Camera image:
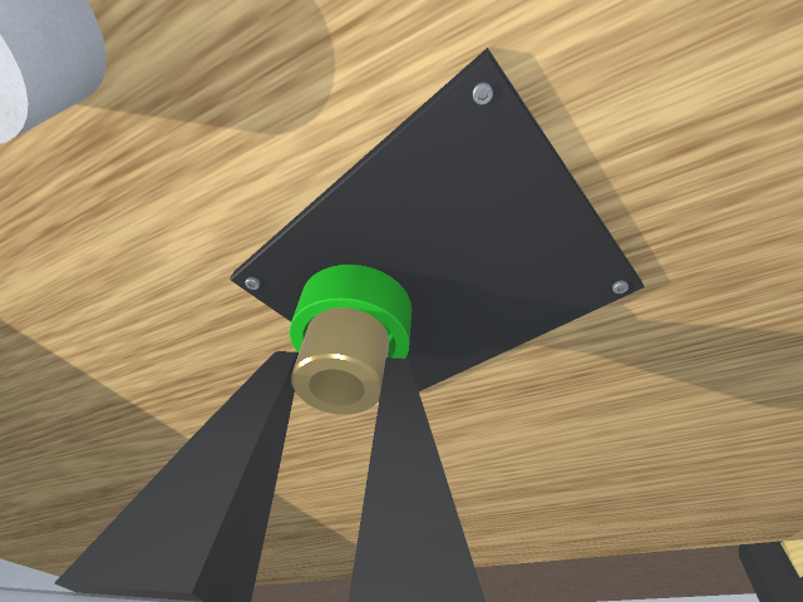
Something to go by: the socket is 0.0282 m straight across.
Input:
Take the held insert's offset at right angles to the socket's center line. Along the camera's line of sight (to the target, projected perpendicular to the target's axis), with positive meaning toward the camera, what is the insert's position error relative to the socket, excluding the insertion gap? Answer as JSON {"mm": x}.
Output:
{"mm": 2.8}
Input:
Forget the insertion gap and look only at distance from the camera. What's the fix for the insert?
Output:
Move it away from the camera.
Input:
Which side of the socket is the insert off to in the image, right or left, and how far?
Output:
Left, 0.6 mm
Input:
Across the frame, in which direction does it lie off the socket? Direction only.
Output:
left
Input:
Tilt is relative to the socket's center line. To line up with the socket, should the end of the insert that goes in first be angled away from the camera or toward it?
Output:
toward
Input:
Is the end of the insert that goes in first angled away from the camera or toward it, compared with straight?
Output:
away
